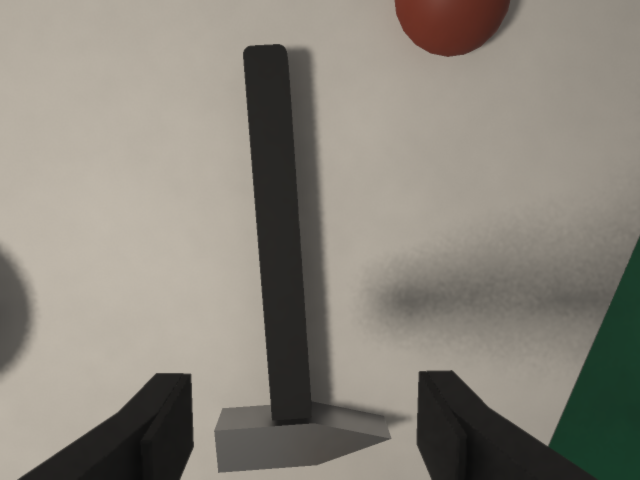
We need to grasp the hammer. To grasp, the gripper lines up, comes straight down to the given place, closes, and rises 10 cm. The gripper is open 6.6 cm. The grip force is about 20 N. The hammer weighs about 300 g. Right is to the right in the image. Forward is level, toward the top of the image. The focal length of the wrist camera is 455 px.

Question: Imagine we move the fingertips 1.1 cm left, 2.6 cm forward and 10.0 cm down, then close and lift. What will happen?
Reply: It's held firmly, and lifts cleanly.
